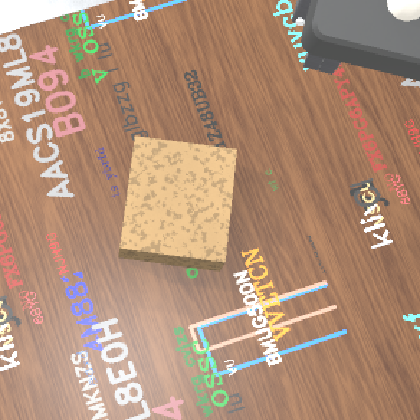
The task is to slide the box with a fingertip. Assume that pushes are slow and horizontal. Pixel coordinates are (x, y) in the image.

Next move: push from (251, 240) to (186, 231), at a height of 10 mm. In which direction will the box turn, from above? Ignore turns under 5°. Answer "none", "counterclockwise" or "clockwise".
clockwise
